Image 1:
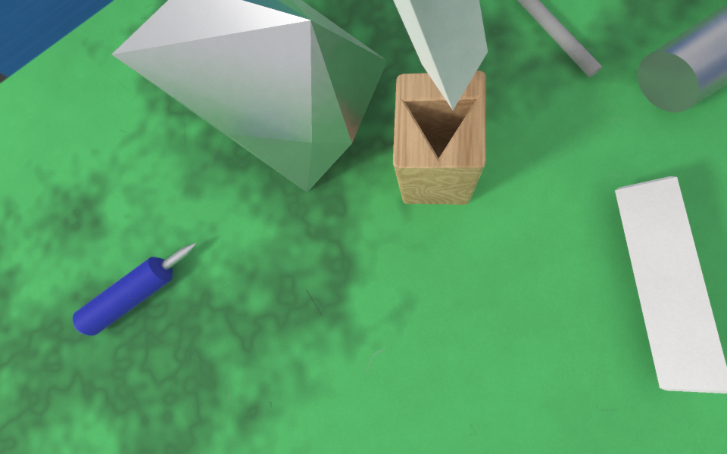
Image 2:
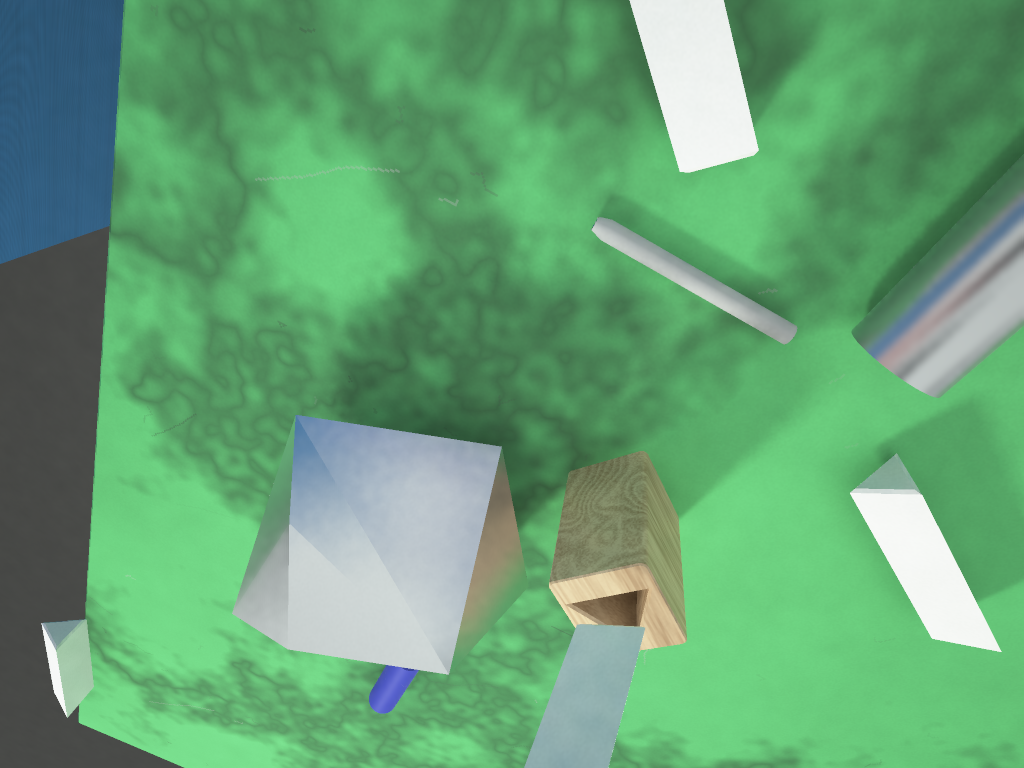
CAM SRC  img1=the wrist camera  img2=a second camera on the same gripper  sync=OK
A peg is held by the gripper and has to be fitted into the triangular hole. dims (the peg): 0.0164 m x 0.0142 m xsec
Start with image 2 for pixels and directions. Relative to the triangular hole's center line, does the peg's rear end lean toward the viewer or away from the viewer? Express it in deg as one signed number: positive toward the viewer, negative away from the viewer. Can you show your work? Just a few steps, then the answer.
If it were straight, the peg would be seen about 53° from end-on
It's seen about 59° from end-on
Its rear end leans 59 - 53 = 6° away from the viewer, so its tip points toward the viewer
=> -6
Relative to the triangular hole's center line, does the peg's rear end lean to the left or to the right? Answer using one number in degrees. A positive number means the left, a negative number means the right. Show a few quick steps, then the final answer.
Tip at (619, 637)
20 mm back along its center line: (592, 727)
If it were straight, that would be at (615, 729)
The difference has a component of 23.6 px to the left
At about 5.35 px/mm, that's 23.6 / 5.35 = 4.4 mm
Its rear end leans asin(4.4 / 20) = 13° that way, so its tip points to the right
=> 13
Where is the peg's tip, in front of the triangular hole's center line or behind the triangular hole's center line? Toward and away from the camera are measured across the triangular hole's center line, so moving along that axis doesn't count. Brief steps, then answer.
Image 2: tip at (619, 637), triangular hole at (618, 614)
Image 1: tip at (454, 77), triangular hole at (439, 118)
Let g be the gap along the axis, d the offset away from image 2's camera, and s the offset to the right in image 2
s ≈ 0.6 mm
In image 2 it looks 4.6 mm out along the axis: 0.78 g + 0.62 d = 4.6
In image 1 it looks 10.0 mm out along the axis: 0.43 g - 0.83 d - 0.34 s = 10.0
Solving: g = 11.1 mm, d = -6.5 mm
=> In front
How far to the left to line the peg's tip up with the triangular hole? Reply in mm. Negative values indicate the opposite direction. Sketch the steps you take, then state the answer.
Tip at (619, 637), triangular hole at (618, 614)
Gap along the axis ≈ 11.0 mm
Pushed straight in, it lands at (621, 596)
Its miss has a component of 2.4 px to the right
Scale that way ≈ 4.31 px/mm
Offset = 2.4 / 4.31 = 0.6 mm
=> 0.6
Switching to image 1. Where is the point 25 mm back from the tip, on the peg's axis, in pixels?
(430, 7)
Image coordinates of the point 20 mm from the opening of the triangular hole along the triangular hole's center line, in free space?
(442, 78)
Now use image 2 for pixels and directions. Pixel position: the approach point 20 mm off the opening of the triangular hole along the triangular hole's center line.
(614, 693)
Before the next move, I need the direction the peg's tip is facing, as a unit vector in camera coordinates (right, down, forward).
[0.38, -0.55, 0.74]
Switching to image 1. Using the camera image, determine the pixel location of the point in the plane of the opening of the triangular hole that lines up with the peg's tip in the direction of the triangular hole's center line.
(451, 99)
